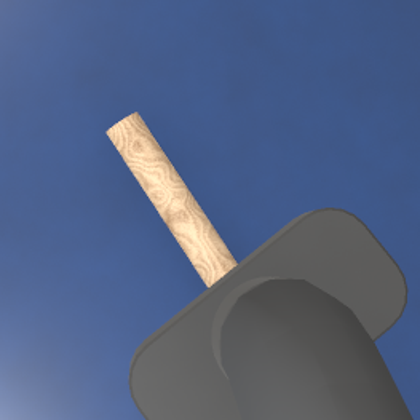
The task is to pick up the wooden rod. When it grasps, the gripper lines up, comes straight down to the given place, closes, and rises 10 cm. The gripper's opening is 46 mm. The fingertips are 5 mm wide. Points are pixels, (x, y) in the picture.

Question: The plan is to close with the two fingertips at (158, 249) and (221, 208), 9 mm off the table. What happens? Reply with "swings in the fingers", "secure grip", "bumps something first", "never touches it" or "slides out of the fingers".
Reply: secure grip
